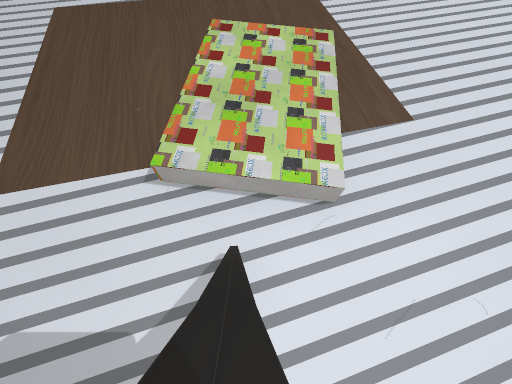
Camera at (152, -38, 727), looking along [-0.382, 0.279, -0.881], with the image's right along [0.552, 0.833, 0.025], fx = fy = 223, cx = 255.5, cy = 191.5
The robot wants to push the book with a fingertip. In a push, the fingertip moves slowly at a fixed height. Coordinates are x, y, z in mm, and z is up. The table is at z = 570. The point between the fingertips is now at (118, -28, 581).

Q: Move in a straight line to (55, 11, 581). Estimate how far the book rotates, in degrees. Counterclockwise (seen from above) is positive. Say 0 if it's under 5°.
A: 0

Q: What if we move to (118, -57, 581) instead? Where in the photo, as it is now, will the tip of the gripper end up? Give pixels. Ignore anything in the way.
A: (193, 277)
